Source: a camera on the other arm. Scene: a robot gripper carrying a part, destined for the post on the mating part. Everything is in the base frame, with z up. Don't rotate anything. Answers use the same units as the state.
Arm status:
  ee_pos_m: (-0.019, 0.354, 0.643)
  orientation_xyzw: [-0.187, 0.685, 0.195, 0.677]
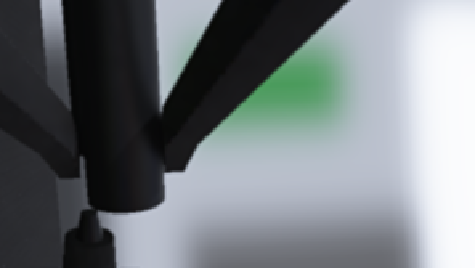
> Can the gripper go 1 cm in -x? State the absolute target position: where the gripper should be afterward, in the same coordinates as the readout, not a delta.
(-0.029, 0.354, 0.643)
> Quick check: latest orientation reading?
[-0.187, 0.685, 0.195, 0.677]
